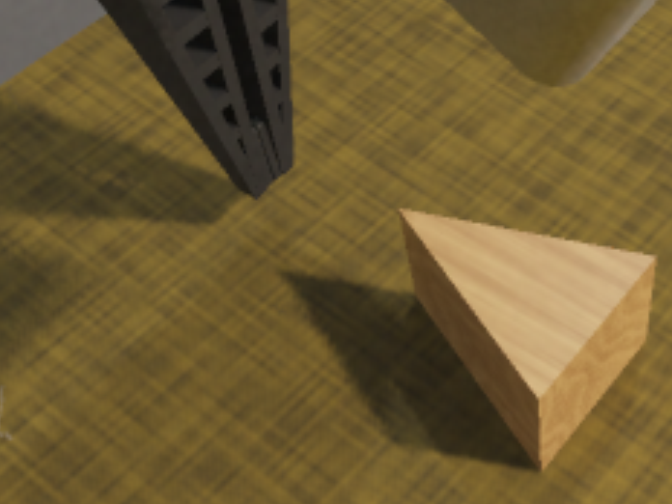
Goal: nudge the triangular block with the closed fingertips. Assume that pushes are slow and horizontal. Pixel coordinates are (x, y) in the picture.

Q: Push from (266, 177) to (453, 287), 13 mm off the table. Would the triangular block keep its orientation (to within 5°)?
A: Yes.
